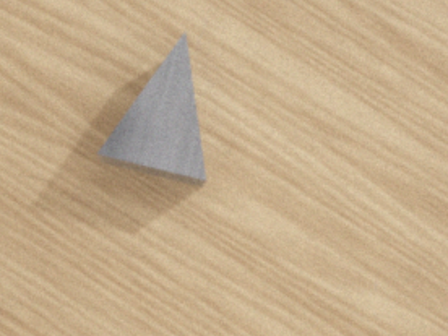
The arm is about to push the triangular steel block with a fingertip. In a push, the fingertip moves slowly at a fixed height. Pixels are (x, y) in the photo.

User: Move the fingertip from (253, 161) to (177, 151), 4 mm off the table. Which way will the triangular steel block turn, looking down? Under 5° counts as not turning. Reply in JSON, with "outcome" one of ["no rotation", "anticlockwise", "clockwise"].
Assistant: {"outcome": "clockwise"}
